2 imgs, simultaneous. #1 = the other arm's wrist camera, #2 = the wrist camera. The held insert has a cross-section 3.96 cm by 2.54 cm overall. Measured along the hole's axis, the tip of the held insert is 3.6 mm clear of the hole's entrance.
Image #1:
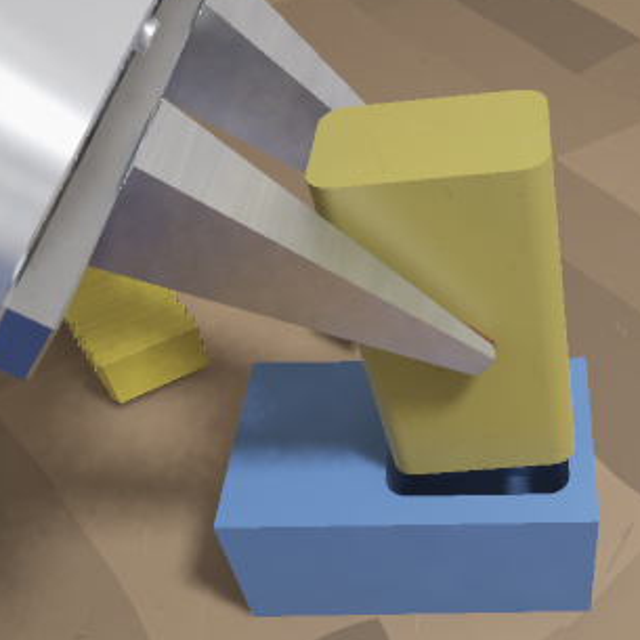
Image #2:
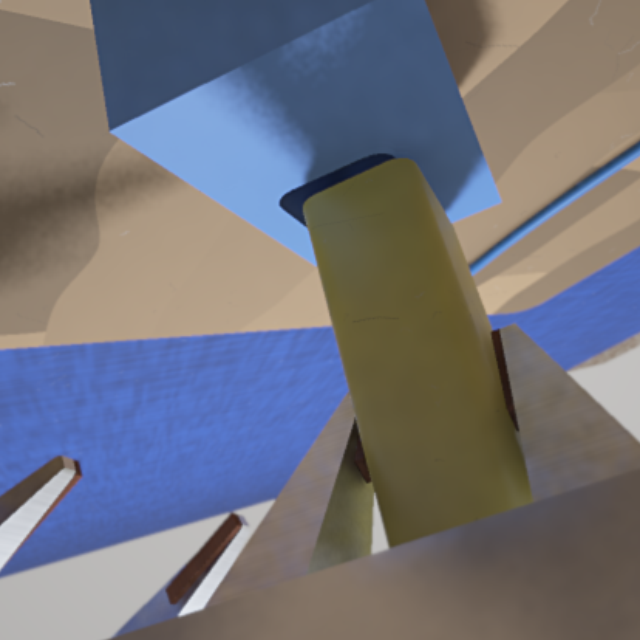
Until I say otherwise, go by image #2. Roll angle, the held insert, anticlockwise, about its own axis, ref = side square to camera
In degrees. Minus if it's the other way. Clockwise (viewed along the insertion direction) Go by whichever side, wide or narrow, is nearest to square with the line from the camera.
11.4
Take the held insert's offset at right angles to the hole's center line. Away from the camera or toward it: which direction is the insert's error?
Away from the camera.
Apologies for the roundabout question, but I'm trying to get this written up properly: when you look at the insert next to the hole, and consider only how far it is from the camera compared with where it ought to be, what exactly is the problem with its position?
It's too far from the camera
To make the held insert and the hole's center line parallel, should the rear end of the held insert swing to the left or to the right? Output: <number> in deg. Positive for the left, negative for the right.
-0.2
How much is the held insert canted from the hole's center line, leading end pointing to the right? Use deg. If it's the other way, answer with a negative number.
0.2
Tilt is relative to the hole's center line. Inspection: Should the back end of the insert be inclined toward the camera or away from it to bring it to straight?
The back end should be inclined 5.3° away from the camera.
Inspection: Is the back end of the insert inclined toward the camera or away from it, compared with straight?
The back end is inclined 5.3° toward the camera.
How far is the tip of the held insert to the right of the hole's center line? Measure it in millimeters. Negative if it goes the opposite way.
4
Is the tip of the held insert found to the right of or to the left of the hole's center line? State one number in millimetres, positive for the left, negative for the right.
-4
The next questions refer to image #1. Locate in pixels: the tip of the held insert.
(484, 426)
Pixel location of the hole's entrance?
(478, 449)
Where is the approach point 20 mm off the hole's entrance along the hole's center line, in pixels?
(473, 385)
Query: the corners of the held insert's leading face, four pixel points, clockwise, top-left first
(401, 394), (570, 380), (575, 462), (393, 476)
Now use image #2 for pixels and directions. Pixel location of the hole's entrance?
(363, 210)
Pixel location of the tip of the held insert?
(385, 220)
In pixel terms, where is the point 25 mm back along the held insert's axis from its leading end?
(417, 319)
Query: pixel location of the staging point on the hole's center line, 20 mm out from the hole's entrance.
(388, 290)
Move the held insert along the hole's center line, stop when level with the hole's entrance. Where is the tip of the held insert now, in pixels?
(380, 206)
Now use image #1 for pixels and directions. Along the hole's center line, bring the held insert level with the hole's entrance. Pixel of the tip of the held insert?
(485, 437)
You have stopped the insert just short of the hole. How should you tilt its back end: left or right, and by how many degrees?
Right, 5.2°
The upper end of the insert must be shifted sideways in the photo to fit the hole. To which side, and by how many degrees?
Right, 5.2°
